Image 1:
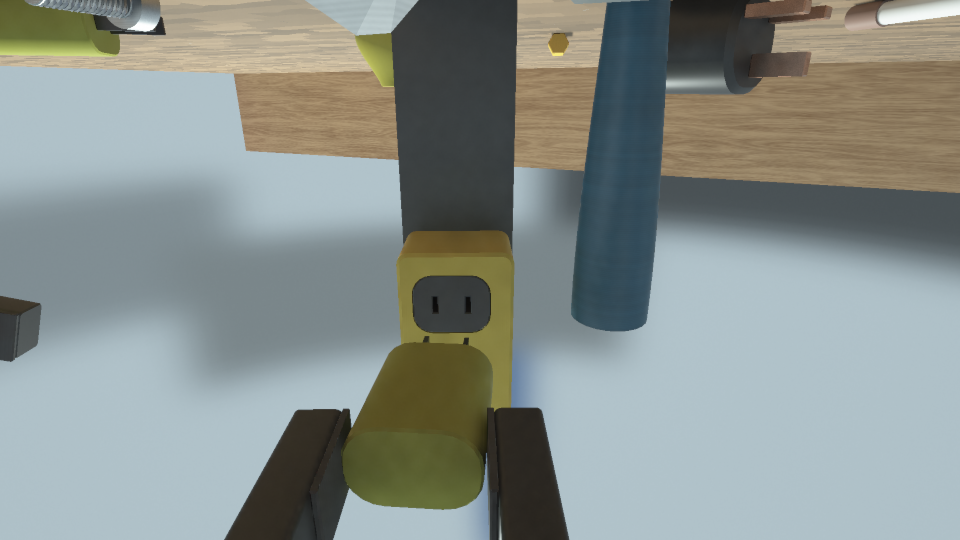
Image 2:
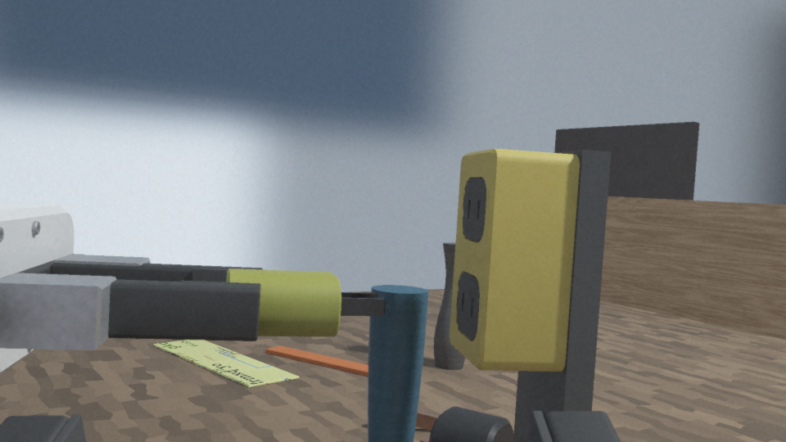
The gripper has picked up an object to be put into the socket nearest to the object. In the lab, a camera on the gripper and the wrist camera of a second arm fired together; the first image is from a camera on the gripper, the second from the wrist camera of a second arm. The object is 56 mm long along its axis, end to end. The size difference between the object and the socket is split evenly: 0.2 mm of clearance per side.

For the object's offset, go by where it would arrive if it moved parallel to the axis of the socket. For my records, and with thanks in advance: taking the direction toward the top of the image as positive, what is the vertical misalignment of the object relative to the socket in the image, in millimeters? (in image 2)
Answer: -0.8 mm

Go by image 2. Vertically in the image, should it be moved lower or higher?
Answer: Higher

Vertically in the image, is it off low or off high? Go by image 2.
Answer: Low

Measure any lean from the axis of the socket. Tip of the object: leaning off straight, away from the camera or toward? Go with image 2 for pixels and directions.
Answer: Away
